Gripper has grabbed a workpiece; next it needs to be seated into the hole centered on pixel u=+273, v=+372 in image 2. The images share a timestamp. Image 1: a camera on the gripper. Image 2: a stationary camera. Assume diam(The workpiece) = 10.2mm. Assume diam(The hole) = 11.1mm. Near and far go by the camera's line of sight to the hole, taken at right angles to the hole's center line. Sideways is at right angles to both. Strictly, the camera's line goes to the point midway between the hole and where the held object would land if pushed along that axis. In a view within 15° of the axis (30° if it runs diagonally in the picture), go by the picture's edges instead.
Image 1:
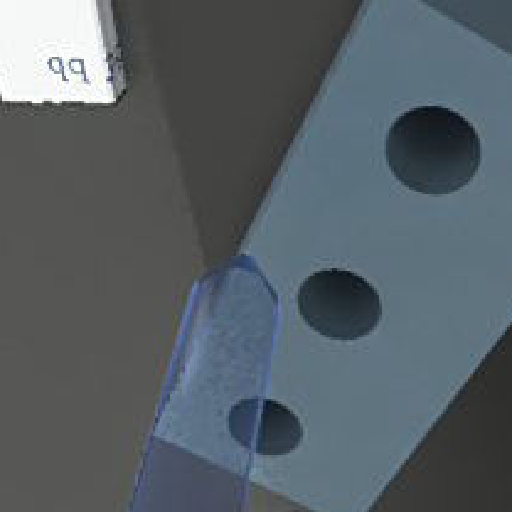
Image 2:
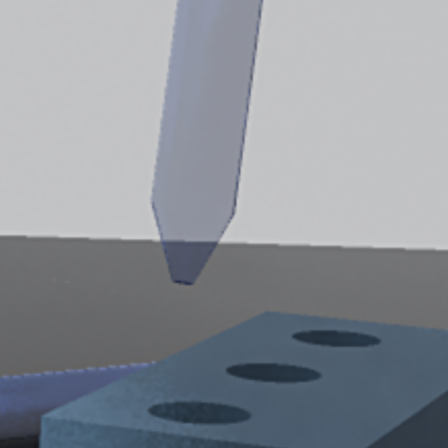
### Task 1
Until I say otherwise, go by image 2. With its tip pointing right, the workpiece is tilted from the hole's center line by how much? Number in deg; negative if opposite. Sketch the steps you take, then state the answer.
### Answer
Tip at [182, 282]
30 mm back along its center line: [215, 37]
If it were straight, that would be at [186, 36]
The difference has a component of 28.4 px right
At about 8.31 px/mm, that's 28.4 / 8.31 = 3.4 mm
Its tail end leans asin(3.4 / 30) = 7° that way, so its tip points left
Answer: -7

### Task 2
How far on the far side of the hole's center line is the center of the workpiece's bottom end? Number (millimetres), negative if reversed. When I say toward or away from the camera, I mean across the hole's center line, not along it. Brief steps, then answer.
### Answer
Image 2: tip at [182, 282], hole at [273, 372]
Image 1: tip at [245, 263], hole at [339, 305]
Let g be the gap along the axis, d the offset away from image 2's camera, and s the offset to the right in image 2
s ≈ -10.9 mm
In image 2 it looks 10.1 mm out along the axis: 0.98 g + 0.19 d = 10.1
In image 1 it looks -1.2 mm out along the axis: 0.6 g - 0.79 d - 0.11 s = -1.2
Solving: g = 8.5 mm, d = 9.5 mm
Answer: 9.5

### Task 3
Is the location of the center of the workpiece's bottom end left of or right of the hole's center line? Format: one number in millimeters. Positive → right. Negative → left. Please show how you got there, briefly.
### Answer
Tip at [182, 282], hole at [273, 372]
Gap along the axis ≈ 8.5 mm
Pushed straight in, it lands at [181, 352]
Its miss has a component of 92.4 px left
Scale that way ≈ 8.5 px/mm
Offset = 92.4 / 8.5 = 10.9 mm
Answer: -10.9

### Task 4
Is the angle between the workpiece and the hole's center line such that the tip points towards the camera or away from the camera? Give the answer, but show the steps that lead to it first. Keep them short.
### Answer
If it were straight, the workpiece would be seen about 81° from end-on
It's seen about 83° from end-on
Its tail end leans 83 - 81 = 2° away from the camera, so its tip points towards the camera
Answer: Towards

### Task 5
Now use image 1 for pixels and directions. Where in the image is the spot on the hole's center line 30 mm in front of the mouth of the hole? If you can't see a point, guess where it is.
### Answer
[289, 461]

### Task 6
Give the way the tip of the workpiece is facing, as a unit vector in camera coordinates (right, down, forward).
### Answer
[0.03, -0.67, 0.74]

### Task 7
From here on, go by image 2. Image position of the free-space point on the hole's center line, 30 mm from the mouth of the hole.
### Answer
[277, 116]

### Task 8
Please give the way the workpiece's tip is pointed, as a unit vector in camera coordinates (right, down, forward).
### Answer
[-0.14, 0.99, -0.02]

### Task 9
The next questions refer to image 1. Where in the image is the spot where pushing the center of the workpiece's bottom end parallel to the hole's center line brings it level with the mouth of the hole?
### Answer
[261, 225]

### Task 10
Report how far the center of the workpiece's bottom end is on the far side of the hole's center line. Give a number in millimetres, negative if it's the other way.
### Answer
-7.0

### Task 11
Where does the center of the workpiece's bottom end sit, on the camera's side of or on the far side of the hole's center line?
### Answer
Camera's side
